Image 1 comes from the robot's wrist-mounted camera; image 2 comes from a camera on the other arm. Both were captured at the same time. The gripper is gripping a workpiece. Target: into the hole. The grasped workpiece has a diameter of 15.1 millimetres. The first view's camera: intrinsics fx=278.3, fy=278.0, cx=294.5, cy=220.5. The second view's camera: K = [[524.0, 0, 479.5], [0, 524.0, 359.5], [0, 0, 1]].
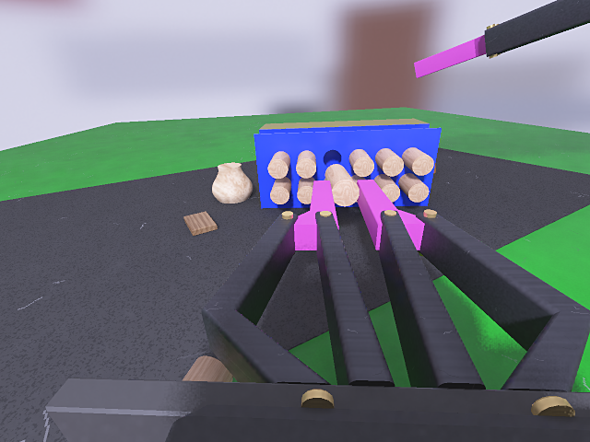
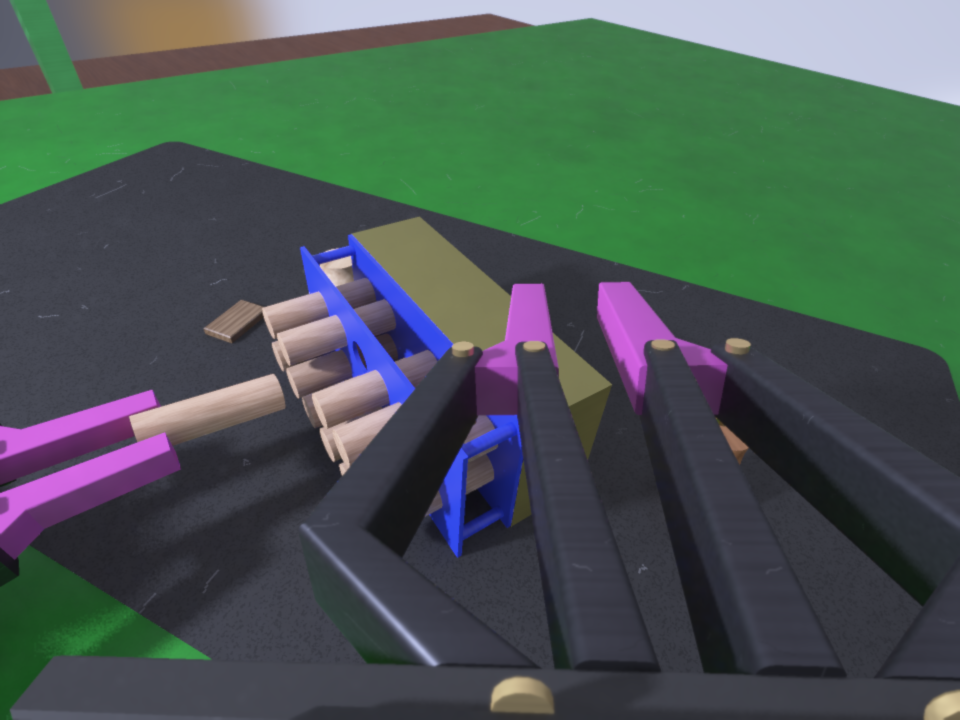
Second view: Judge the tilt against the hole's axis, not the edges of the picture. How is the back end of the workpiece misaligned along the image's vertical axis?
Tilted up
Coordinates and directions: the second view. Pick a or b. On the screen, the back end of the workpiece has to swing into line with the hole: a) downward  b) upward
a
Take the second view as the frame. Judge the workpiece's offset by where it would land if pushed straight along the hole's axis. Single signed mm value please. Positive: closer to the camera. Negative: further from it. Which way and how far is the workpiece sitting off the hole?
-1.7
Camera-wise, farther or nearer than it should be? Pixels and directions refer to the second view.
Farther
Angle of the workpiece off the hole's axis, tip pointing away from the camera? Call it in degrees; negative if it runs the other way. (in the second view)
5
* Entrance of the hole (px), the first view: (332, 159)
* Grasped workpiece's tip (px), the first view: (335, 174)
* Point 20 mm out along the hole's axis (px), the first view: (334, 165)
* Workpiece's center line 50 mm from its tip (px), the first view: (345, 192)
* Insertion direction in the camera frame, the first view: [0.05, -0.44, 0.90]
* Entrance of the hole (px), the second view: (359, 357)
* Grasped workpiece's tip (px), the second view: (278, 391)
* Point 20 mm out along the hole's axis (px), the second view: (315, 373)
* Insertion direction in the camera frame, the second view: [0.83, -0.34, 0.44]
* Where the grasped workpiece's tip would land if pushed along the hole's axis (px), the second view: (360, 361)
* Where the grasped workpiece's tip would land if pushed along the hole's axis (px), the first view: (332, 162)
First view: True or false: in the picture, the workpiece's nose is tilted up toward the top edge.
False
